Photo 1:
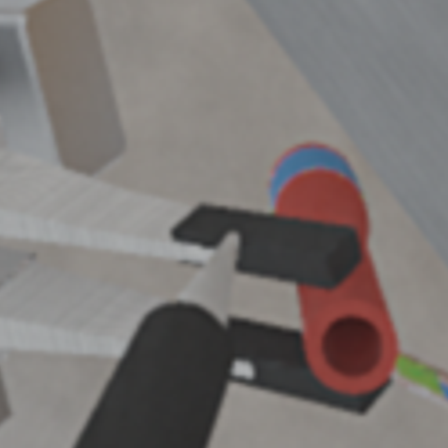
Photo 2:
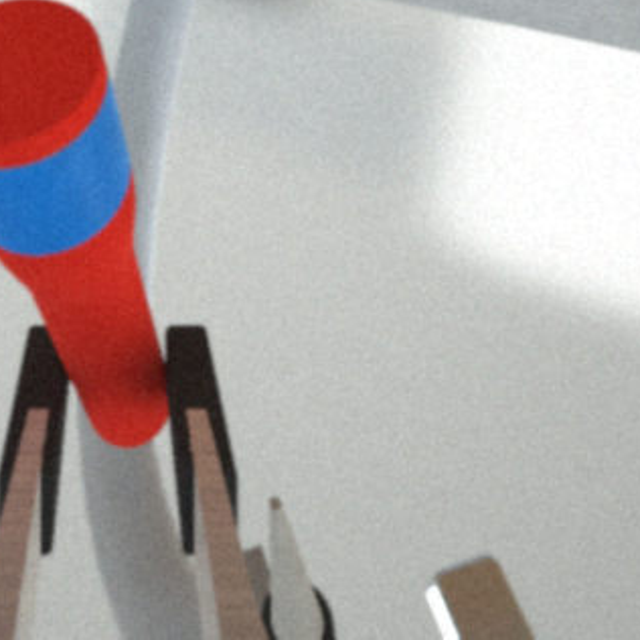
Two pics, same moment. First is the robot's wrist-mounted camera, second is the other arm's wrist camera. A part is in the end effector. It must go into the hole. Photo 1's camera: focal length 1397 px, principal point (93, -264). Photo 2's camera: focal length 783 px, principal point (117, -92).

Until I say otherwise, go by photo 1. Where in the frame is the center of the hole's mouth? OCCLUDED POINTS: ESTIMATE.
(352, 346)

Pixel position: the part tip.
(232, 238)

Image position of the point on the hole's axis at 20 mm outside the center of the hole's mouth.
(364, 397)

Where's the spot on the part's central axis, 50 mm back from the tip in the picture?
(182, 355)

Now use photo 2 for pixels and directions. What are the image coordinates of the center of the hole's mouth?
(128, 397)

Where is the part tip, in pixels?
(275, 503)

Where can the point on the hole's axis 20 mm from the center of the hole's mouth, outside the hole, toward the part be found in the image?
(143, 436)

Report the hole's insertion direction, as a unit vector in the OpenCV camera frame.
[-0.15, -0.78, -0.61]

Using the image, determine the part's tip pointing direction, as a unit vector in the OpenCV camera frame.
[-0.19, -0.85, -0.49]

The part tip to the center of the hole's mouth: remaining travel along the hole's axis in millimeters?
6 mm

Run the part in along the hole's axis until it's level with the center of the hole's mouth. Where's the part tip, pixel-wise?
(274, 492)

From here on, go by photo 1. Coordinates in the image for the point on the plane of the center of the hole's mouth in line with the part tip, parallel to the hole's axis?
(232, 227)

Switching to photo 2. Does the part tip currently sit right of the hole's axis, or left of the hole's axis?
right

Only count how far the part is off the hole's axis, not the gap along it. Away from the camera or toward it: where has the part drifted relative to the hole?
Toward it

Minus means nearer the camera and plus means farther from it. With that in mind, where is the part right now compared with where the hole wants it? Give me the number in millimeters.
-20 mm

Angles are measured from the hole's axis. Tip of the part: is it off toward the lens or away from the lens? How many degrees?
Away from the lens, 9°
